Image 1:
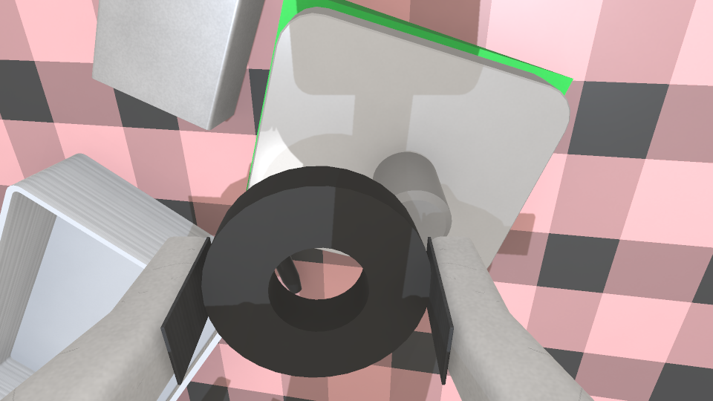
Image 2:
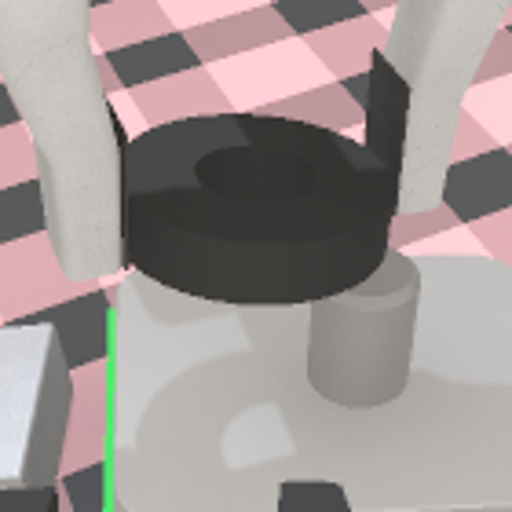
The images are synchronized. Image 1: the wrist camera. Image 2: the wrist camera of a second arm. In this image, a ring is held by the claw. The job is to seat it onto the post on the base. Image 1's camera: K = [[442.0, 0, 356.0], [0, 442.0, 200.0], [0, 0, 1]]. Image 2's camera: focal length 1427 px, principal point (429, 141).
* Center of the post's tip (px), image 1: (414, 227)
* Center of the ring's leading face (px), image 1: (318, 262)
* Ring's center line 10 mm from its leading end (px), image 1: (319, 286)
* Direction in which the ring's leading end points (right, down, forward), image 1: [-0.08, -0.40, 0.91]
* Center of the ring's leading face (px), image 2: (251, 232)
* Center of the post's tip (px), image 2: (368, 268)
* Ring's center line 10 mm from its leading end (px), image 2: (255, 183)
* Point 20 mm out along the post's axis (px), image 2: (376, 184)
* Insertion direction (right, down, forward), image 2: [-0.10, 0.84, 0.54]
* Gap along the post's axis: 14.8 mm
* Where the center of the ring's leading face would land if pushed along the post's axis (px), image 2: (248, 295)
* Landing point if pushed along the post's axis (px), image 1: (322, 228)

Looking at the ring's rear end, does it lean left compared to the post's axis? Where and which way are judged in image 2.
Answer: No

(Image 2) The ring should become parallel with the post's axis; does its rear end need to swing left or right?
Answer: Left

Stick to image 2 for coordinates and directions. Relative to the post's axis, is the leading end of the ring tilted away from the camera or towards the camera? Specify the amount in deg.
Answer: Towards, 7 deg

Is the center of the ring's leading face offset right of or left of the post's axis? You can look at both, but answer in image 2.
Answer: Left

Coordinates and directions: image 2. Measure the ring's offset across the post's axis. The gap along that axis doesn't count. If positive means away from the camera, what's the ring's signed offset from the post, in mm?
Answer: -10.8 mm

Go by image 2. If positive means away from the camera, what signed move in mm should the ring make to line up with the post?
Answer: +10.8 mm
